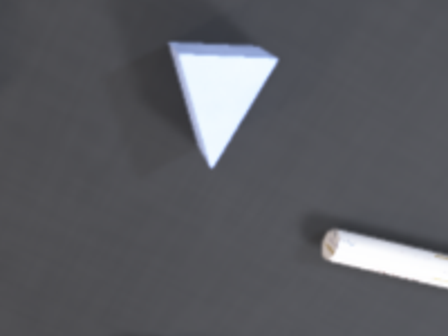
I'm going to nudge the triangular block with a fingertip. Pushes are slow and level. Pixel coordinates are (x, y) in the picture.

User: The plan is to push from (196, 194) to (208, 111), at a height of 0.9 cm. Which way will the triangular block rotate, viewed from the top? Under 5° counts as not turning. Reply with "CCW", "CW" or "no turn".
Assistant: no turn
